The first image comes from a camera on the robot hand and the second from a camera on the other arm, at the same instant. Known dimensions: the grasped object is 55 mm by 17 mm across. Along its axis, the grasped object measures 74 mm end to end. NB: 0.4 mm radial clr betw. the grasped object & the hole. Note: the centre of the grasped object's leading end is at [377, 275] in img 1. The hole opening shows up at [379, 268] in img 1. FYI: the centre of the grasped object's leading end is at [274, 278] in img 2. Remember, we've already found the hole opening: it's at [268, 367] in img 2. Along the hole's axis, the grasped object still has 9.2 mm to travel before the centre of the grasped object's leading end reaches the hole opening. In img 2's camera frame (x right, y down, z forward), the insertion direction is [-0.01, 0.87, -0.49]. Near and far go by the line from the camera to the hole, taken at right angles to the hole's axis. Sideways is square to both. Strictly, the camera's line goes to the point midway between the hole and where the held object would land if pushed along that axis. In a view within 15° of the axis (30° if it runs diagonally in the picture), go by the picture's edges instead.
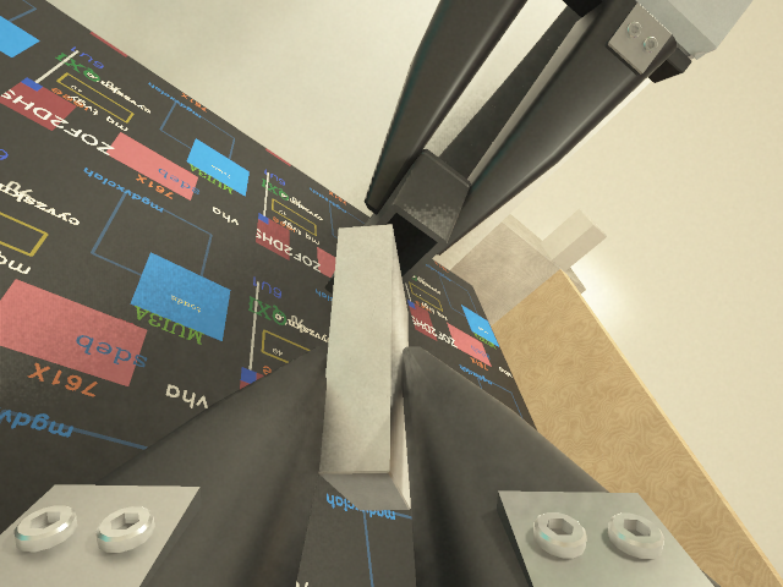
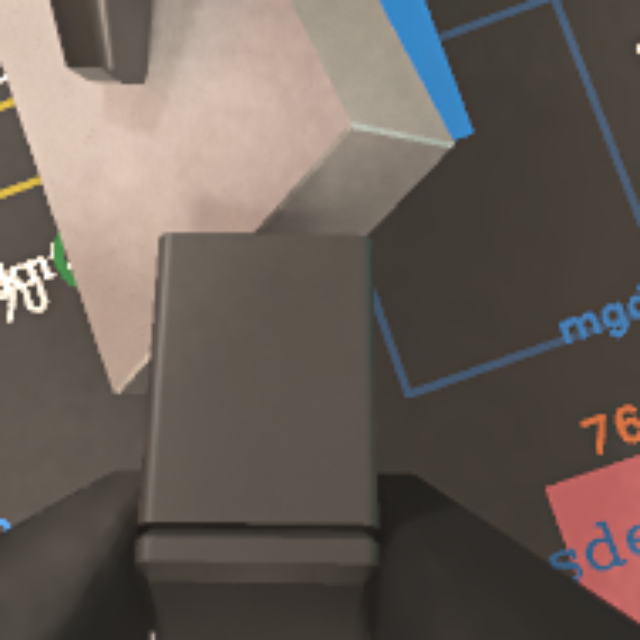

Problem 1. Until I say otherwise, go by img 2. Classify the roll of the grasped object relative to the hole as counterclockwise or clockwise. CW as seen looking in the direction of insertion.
Counterclockwise
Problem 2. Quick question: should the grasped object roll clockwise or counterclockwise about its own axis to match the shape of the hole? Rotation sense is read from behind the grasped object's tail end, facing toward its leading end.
Clockwise
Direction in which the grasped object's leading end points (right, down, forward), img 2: [0.35, 0.82, -0.45]
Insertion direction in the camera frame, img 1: [0.33, -0.69, 0.64]
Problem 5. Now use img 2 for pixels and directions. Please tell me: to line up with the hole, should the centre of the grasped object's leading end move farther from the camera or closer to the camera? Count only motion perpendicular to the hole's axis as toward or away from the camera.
Farther
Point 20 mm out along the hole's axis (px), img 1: [360, 305]
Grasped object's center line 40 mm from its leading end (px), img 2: [176, 49]
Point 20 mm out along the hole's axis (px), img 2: [271, 237]
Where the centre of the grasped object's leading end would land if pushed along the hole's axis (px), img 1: [386, 258]
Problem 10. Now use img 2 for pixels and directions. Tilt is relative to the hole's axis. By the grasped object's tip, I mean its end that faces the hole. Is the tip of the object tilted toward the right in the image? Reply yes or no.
yes
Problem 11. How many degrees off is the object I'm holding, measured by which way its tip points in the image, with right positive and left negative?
21°
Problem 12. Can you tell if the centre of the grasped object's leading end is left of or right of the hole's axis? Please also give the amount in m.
0.000 m
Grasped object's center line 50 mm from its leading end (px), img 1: [373, 409]
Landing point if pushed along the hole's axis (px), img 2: [272, 342]
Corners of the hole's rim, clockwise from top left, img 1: [396, 212], [437, 242], [365, 311], [331, 289]
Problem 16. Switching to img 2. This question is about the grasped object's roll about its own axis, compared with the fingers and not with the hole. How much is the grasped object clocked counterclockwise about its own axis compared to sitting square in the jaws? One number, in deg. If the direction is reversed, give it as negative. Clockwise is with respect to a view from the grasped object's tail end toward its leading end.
8
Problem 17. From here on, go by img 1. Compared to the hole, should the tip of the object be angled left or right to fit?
Right.
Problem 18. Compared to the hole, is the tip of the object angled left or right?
Left.
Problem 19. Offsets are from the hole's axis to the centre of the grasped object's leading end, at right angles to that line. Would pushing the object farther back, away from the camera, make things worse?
No
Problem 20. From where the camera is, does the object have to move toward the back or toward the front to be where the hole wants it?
back
